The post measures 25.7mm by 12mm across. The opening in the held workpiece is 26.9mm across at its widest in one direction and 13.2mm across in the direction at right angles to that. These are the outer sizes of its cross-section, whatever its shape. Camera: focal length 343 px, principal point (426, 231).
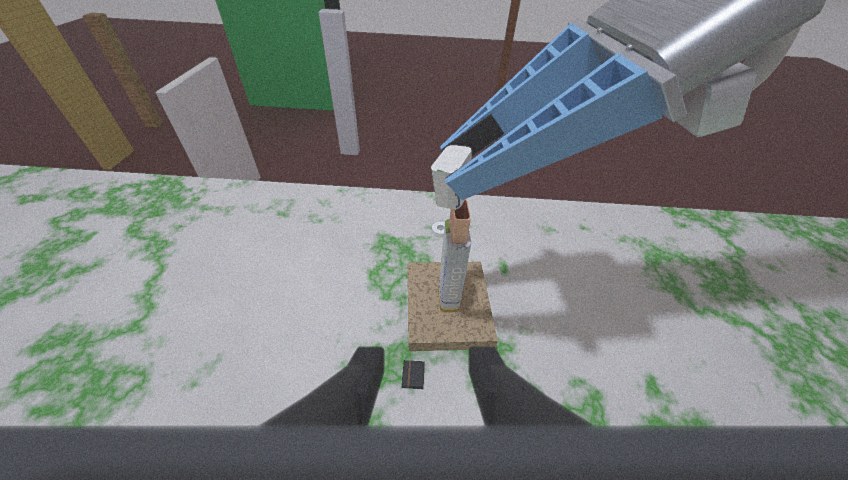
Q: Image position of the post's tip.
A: (460, 208)

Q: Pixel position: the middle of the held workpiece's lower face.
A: (454, 194)

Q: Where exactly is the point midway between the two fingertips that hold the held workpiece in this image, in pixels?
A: (450, 171)

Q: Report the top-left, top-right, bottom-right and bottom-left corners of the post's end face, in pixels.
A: (451, 198), (466, 198), (471, 220), (454, 220)

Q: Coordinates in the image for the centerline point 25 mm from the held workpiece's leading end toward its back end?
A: (452, 163)

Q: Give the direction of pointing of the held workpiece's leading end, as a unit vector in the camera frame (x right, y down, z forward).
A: [0.13, 0.73, 0.67]

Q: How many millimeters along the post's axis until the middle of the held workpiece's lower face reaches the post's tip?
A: 20.1 mm

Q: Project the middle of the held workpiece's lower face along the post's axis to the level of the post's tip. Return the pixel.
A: (452, 216)

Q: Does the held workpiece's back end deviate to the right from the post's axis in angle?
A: No

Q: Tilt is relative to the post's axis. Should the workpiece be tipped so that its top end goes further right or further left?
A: right

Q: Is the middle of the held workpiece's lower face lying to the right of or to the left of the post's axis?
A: Left

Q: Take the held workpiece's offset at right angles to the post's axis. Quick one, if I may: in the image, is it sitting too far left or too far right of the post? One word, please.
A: left

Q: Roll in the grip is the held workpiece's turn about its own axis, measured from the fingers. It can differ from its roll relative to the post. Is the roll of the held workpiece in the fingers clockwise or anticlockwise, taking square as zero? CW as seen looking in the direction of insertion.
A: Clockwise

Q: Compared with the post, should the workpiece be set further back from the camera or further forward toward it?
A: Further back

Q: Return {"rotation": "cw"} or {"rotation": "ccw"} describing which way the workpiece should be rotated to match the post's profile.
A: {"rotation": "ccw"}

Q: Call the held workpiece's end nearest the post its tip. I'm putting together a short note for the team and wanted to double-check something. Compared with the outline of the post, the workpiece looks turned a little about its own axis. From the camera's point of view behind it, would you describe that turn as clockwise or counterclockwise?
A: Clockwise
